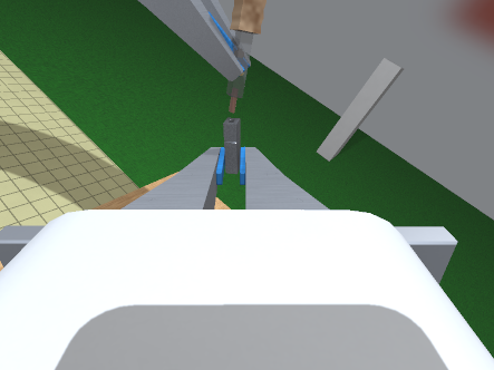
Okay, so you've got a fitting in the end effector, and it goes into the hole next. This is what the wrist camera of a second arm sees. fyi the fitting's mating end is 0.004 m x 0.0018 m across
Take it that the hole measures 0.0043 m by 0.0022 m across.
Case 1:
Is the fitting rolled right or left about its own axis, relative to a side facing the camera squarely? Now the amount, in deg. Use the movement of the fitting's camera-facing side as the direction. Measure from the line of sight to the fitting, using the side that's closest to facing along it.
Can't tell exactly from this view: probably between 6° right and 62° right. I'd look again from closer, or from another side.
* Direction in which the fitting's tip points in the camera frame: [-0.17, 0.90, 0.40]
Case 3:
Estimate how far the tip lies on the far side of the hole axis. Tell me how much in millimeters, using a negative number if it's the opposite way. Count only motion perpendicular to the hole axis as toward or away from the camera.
2.8
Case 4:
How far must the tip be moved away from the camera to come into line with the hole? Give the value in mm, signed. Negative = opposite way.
-2.8
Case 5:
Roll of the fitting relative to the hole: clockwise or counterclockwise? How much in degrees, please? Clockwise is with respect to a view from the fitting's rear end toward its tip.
Unclear from this view: somewhere between 4° clockwise and 51° counterclockwise. A closer look or another angle would help.
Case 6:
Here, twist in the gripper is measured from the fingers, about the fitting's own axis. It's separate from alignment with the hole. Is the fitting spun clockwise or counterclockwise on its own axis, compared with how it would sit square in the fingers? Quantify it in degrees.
Can't tell exactly from this view: somewhere between 14° clockwise and 41° counterclockwise. I'd look again from closer, or from another side.
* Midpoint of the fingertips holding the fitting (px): (242, 72)
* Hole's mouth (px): (231, 121)
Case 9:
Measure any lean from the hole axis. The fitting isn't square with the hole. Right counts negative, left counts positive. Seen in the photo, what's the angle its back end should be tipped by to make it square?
11°
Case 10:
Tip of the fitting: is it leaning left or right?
Left.
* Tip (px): (231, 111)
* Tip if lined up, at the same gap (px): (231, 113)
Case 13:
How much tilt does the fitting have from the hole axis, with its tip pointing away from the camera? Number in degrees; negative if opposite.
-6
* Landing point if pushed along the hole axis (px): (231, 118)
